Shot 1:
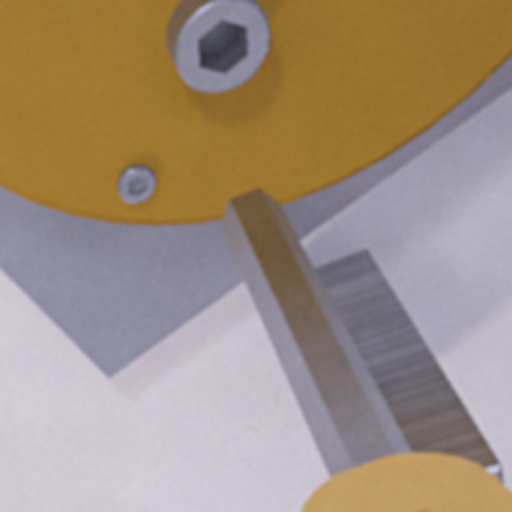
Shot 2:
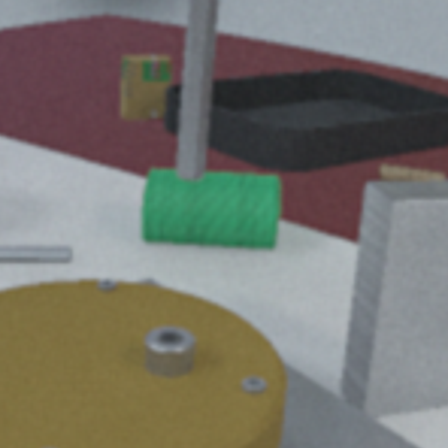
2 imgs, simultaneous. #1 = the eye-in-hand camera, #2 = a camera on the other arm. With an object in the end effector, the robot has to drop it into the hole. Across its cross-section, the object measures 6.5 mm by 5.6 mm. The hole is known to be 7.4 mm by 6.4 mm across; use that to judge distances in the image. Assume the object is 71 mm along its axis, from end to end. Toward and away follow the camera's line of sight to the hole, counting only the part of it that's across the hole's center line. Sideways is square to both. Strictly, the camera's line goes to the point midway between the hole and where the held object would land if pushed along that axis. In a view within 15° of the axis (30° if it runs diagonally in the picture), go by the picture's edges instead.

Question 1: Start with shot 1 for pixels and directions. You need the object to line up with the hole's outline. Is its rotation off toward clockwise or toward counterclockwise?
It's off toward clockwise.
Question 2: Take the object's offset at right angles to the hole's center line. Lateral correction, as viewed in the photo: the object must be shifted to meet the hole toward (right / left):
Right
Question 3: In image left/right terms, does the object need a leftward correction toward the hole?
No
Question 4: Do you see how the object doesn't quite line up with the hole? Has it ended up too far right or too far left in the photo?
It's ended up too far left.
